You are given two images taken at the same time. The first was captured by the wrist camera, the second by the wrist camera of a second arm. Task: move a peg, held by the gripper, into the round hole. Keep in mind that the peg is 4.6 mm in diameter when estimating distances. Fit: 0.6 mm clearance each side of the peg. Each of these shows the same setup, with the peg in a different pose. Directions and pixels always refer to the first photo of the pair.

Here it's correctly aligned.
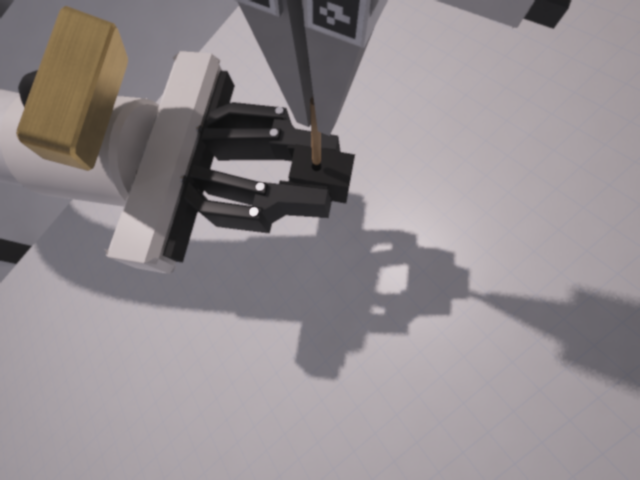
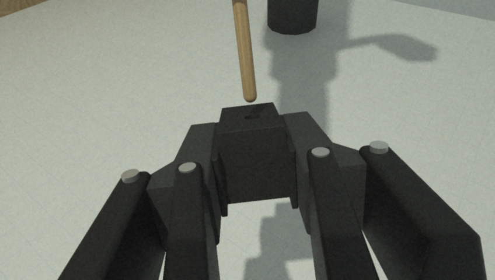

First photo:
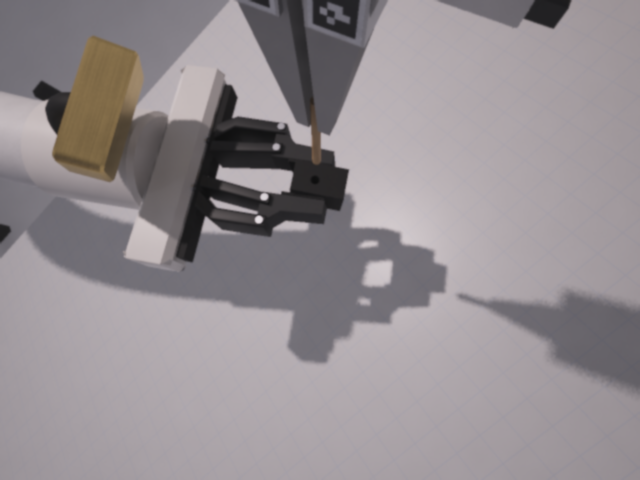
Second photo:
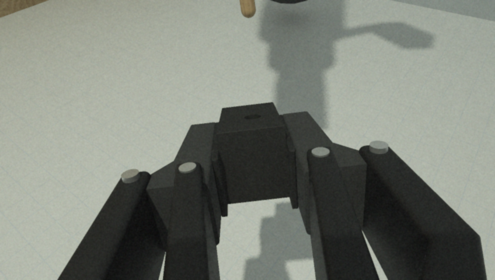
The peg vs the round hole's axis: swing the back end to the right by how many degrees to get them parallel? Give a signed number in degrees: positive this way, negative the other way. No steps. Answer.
3
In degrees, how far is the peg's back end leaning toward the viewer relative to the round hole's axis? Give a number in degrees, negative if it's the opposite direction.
-3
